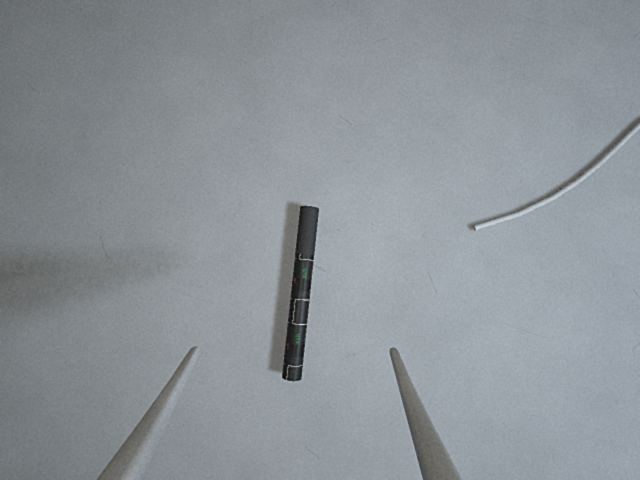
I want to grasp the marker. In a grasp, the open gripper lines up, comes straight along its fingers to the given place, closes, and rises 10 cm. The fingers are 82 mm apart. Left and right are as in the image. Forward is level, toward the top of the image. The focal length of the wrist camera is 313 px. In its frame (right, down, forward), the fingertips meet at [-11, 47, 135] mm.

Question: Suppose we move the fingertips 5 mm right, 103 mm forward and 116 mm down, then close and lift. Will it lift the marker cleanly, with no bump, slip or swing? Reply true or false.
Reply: false
